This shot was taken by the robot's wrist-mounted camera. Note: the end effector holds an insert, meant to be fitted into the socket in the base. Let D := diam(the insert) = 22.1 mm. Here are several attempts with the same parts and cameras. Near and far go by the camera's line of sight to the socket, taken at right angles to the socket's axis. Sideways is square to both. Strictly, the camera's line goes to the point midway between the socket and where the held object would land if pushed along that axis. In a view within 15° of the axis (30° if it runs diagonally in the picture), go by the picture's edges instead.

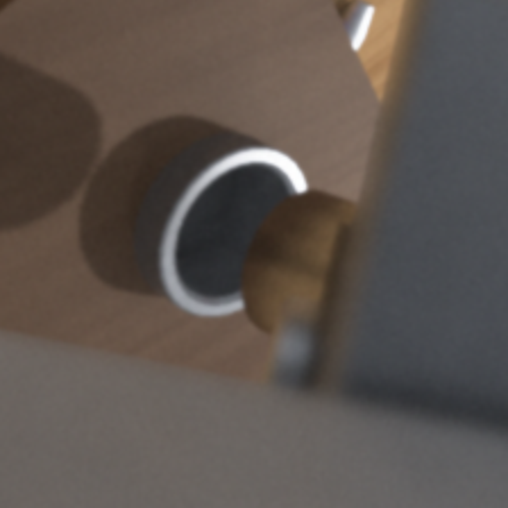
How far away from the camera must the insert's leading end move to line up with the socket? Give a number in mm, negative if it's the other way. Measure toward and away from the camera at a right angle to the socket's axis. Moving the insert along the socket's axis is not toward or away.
2.9
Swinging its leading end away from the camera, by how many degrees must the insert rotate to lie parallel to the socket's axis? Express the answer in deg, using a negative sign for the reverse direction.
1
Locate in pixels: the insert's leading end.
(296, 262)
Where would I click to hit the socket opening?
(239, 234)
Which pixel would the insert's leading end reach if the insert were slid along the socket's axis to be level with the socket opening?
(231, 222)

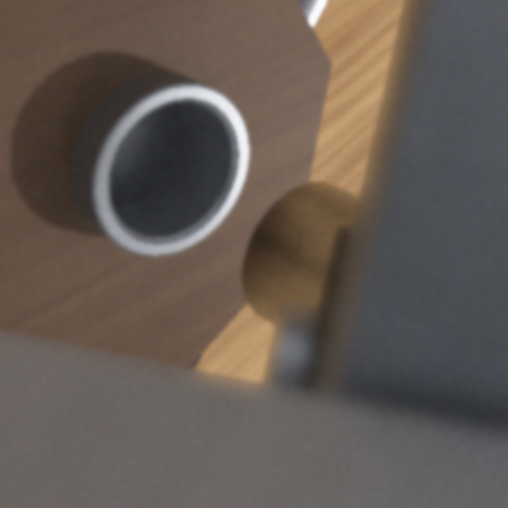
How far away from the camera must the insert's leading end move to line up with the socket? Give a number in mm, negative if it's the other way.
-5.0
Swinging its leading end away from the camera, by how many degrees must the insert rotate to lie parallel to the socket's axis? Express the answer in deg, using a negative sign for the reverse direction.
1
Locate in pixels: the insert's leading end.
(301, 252)
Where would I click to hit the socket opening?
(177, 172)
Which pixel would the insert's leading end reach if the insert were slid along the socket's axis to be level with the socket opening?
(193, 191)

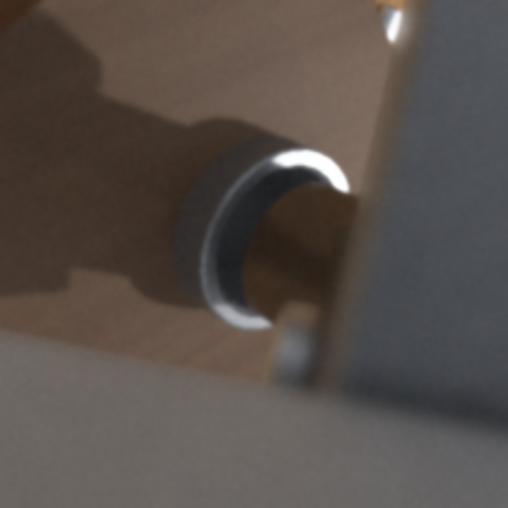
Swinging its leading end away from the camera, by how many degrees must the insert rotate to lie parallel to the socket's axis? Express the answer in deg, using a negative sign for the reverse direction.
0
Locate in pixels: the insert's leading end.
(301, 252)
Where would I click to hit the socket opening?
(282, 241)
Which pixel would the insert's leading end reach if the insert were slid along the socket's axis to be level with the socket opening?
(282, 242)

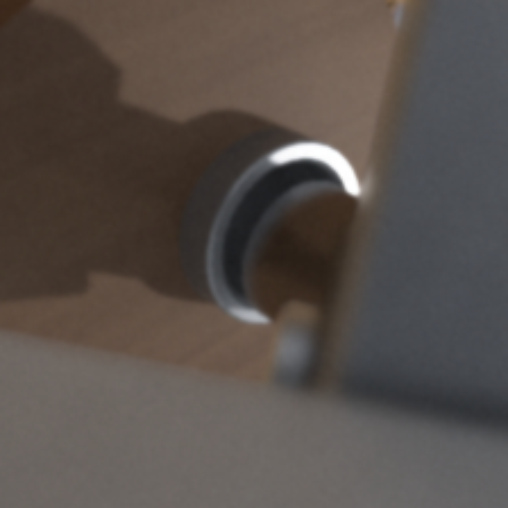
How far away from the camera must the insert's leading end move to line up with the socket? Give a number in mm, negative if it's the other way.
-1.5
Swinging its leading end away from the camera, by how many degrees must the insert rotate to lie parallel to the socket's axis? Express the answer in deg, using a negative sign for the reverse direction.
-2
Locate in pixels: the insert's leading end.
(303, 251)
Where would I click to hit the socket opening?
(289, 235)
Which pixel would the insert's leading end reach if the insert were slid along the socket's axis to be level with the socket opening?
(291, 245)

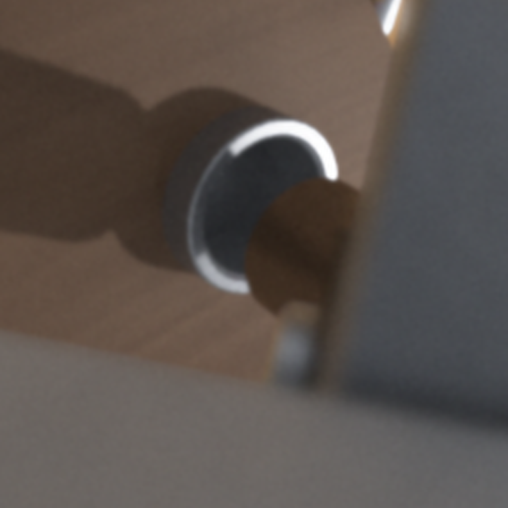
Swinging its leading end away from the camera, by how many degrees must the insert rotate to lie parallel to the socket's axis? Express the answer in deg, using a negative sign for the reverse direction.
-5
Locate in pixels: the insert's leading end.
(308, 246)
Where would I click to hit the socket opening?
(268, 208)
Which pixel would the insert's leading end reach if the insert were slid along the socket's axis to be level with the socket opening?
(263, 221)

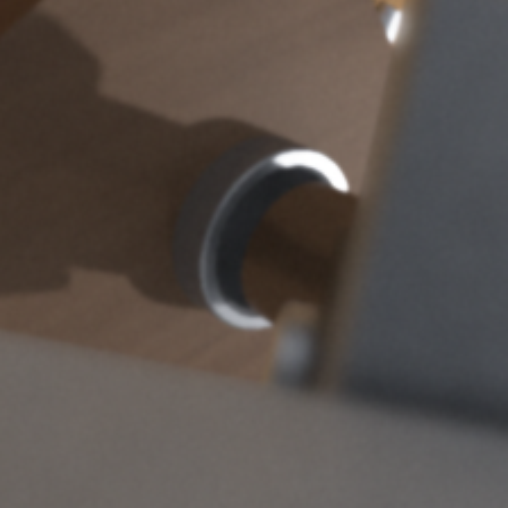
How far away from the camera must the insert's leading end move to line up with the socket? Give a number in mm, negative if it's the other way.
0.0
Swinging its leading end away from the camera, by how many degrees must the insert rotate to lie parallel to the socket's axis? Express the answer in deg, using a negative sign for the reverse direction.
0
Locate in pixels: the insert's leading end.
(301, 252)
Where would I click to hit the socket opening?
(281, 241)
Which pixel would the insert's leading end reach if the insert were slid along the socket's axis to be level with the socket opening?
(281, 241)

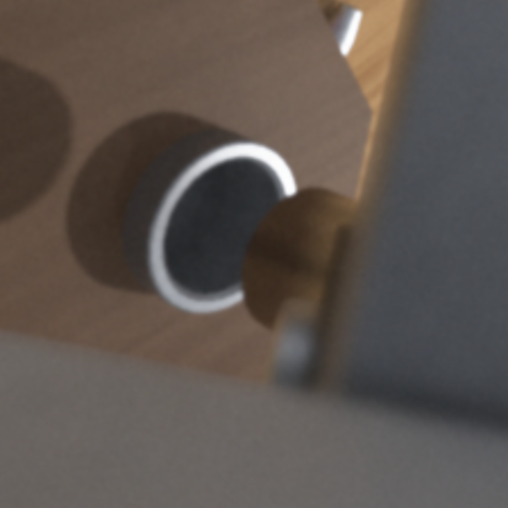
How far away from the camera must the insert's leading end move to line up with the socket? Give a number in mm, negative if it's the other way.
1.2
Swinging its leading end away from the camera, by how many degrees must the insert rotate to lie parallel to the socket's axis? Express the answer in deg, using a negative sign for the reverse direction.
-2
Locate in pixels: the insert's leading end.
(300, 259)
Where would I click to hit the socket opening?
(228, 229)
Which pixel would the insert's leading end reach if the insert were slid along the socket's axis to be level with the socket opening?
(227, 219)

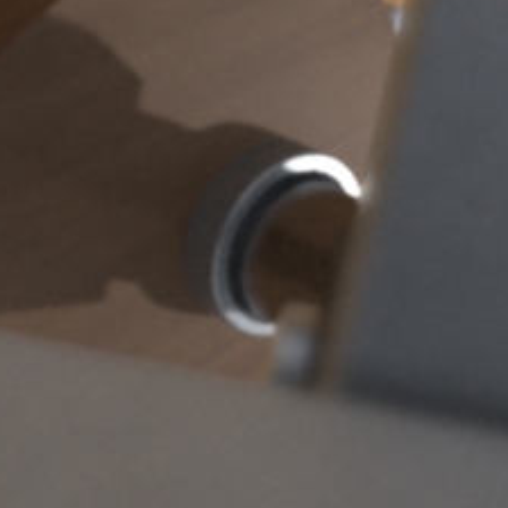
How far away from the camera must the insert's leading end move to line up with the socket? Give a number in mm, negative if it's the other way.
-0.1
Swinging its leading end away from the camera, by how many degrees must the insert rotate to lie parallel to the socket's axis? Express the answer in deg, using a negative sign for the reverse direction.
0
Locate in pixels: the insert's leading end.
(301, 252)
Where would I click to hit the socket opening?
(293, 247)
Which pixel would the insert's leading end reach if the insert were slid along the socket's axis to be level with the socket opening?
(293, 248)
